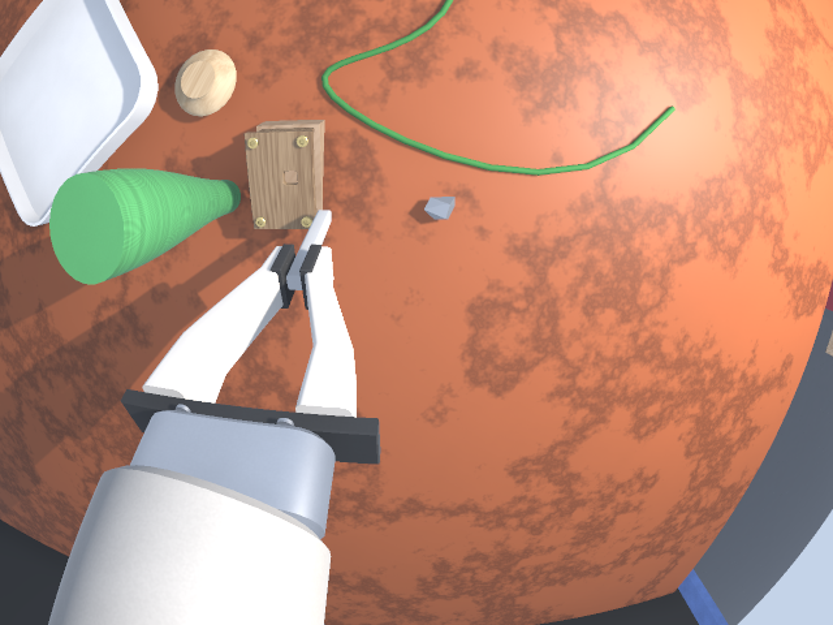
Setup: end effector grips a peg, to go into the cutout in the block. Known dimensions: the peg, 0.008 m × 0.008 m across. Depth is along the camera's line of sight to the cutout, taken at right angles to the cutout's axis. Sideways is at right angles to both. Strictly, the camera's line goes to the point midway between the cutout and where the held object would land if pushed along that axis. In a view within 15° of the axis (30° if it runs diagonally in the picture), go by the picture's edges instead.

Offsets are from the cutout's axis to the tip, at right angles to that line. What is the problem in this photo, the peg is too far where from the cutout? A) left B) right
B
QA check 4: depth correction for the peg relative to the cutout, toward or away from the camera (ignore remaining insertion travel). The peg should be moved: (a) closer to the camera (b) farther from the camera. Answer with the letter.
a
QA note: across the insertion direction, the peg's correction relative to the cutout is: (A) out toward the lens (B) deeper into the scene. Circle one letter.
A
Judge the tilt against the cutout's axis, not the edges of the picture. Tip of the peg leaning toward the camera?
Yes
